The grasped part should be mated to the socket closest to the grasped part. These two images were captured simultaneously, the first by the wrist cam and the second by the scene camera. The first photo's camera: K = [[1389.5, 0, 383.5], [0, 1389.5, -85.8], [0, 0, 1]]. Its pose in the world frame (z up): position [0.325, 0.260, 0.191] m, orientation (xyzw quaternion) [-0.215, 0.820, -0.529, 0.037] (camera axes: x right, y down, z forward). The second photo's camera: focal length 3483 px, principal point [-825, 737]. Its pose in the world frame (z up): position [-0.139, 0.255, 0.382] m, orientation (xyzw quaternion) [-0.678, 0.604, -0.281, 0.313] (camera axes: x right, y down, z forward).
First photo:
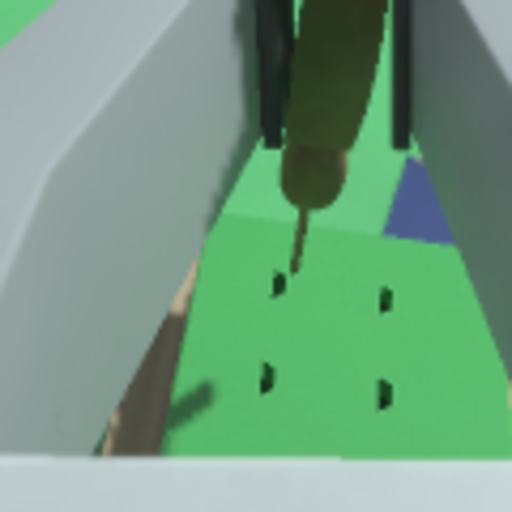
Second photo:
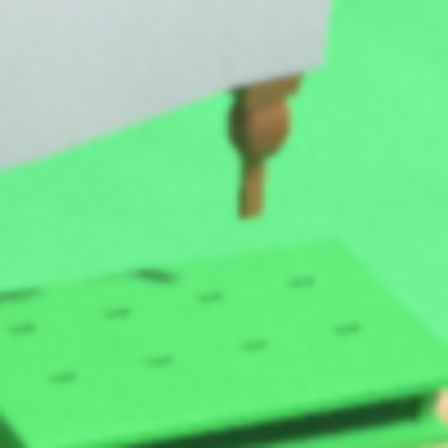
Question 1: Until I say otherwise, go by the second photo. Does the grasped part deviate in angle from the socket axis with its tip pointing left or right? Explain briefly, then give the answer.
Tip at [251, 216]
20 mm back along its center line: [259, 113]
If it were straight, that would be at [276, 110]
The difference has a component of 16.2 px left
At about 6.45 px/mm, that's 16.2 / 6.45 = 2.5 mm
Its top leans asin(2.5 / 20) = 7° that way, so its tip points right
Answer: right
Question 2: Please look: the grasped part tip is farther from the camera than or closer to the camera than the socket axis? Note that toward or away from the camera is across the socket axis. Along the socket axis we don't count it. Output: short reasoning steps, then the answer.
The second photo: tip at [251, 216], socket at [209, 297]
The first photo: tip at [295, 262], socket at [268, 378]
Let g be the gap along the axis, d the offset away from the second photo's camera, and s the offset to the right in the second photo
s ≈ 3.6 mm
In the second photo it looks 14.1 mm out along the axis: 0.85 g + 0.52 d = 14.1
In the first photo it looks 0.8 mm across the axis (right is positive): -0.84 d + 0.55 s = 0.8
Solving: g = 15.7 mm, d = 1.4 mm
Answer: farther
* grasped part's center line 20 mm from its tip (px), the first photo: [317, 145]
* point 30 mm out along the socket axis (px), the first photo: [302, 186]
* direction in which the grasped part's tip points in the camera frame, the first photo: [-0.16, 0.81, 0.57]
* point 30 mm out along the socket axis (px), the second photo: [245, 141]
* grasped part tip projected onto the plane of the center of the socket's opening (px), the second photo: [232, 297]
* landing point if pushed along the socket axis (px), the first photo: [278, 357]
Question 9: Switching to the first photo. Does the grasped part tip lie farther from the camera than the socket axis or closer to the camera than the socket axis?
farther
